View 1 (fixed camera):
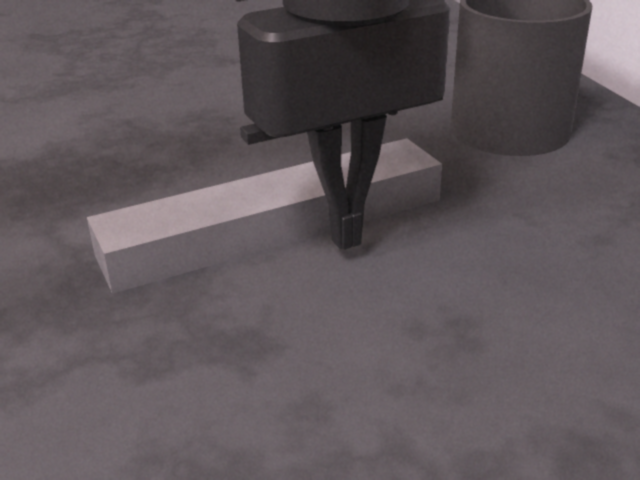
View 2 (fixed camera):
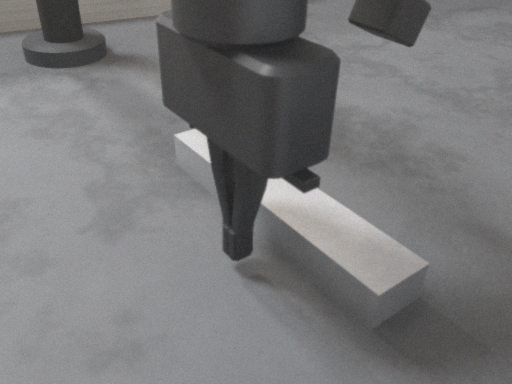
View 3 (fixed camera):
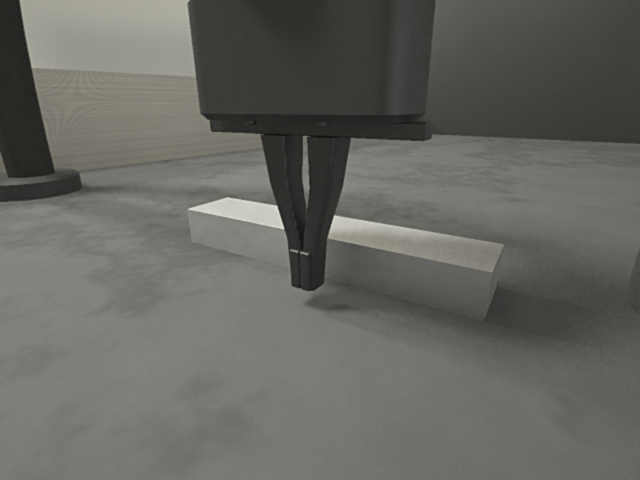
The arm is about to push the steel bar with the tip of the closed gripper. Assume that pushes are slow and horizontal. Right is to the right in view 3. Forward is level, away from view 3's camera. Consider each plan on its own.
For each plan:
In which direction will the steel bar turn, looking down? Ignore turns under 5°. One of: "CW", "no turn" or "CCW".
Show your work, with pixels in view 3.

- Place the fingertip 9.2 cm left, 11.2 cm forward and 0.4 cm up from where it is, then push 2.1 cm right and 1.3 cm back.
Center of mass: (321, 242)
Path: (193, 212) to (215, 216)
The line of the push goes through the center of mass.
That leaves almost no lever to turn it.
Answer: no turn

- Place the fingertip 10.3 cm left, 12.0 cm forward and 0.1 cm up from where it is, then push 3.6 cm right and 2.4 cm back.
Center of mass: (321, 242)
Path: (183, 213) to (220, 222)
Looking along the push, its line passes 0.2 cm right of the center of mass.
That leaves almost no lever to turn it.
Answer: no turn

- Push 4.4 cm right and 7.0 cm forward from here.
Center of mass: (321, 242)
Path: (308, 283) to (377, 234)
Looking along the push, its line passes 2.1 cm right of the center of mass.
Pushing on the right turns it counterclockwise.
Answer: CCW
